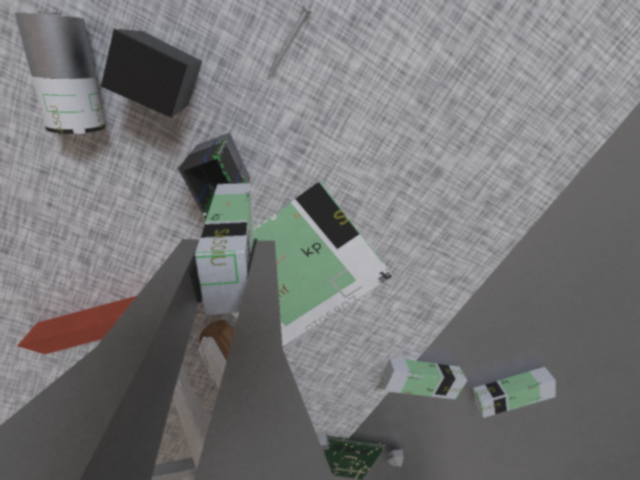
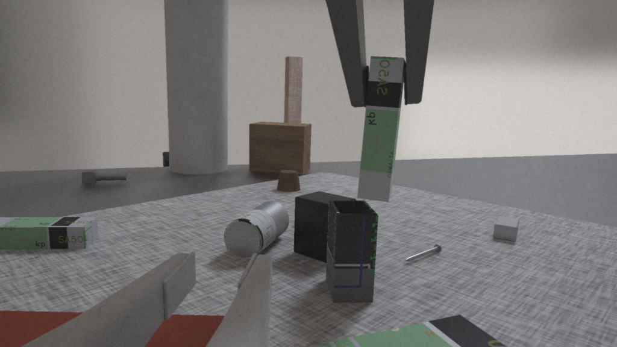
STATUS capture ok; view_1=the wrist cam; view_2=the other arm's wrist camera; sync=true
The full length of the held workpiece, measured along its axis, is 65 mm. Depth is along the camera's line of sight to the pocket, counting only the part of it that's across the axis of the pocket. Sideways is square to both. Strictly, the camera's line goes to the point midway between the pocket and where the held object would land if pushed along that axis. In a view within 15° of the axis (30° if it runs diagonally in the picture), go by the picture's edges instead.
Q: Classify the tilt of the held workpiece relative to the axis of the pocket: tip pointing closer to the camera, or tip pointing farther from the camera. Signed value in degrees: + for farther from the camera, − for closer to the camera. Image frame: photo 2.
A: -0.7
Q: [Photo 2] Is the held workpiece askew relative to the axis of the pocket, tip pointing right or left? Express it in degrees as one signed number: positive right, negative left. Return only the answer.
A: -2.4
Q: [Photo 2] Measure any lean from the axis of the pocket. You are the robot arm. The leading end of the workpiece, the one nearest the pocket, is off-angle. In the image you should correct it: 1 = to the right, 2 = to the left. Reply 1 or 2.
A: 1
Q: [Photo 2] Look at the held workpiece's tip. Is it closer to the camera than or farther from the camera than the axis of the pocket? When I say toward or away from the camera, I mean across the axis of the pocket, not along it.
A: closer
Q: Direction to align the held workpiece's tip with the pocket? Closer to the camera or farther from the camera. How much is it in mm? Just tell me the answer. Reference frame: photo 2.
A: farther, 7 mm
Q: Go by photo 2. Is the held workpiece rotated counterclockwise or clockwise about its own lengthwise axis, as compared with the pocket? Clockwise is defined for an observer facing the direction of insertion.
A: clockwise
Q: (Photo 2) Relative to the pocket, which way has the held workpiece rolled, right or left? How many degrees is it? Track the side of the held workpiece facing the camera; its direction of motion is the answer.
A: left, 19.4°
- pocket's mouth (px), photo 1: [211, 188]
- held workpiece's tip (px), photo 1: [236, 207]
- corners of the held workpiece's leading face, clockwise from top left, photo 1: [217, 184], [250, 183], [254, 228], [223, 229]
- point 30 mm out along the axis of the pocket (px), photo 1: [200, 214]
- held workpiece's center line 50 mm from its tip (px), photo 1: [228, 260]
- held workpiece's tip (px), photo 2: [375, 195]
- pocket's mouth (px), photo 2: [352, 206]
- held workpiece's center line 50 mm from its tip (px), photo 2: [385, 92]
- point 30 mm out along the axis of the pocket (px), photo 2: [355, 149]
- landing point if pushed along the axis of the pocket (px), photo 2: [374, 212]
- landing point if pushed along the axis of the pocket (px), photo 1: [238, 200]
